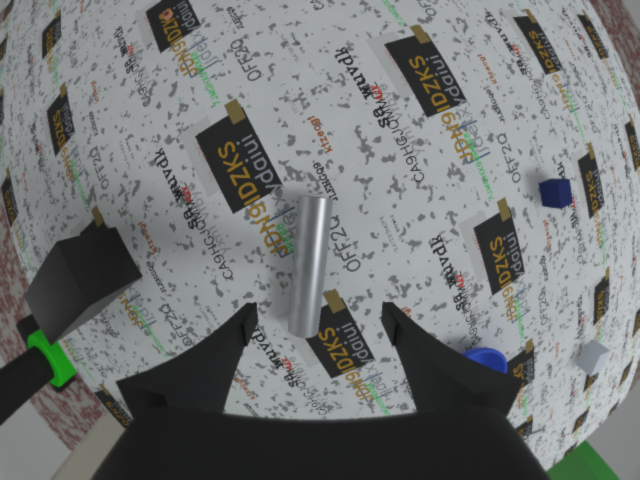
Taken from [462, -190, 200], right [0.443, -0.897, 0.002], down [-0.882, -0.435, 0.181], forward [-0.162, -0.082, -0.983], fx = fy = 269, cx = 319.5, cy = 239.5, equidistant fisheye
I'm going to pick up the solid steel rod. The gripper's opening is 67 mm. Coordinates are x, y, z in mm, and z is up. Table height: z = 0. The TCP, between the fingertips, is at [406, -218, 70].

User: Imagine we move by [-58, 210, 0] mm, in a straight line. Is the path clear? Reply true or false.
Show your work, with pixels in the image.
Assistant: Path of the gripper's tip: [319, 313] to [45, 238]
Height above the table: 70 mm to 70 mm
After 143 mm, a finger hits the block at [67, 266].
Answer: false

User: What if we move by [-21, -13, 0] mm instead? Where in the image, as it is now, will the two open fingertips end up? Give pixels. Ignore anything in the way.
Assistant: [265, 349] and [381, 348]

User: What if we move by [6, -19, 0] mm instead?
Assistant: [293, 317] and [414, 314]

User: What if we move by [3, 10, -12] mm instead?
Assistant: [248, 292] and [365, 292]

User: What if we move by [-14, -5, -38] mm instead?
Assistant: [268, 307] and [365, 307]

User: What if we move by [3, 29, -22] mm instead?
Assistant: [224, 272] and [334, 273]

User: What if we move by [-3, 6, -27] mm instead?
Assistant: [256, 293] and [361, 293]

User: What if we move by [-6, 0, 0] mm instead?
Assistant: [253, 320] and [375, 320]
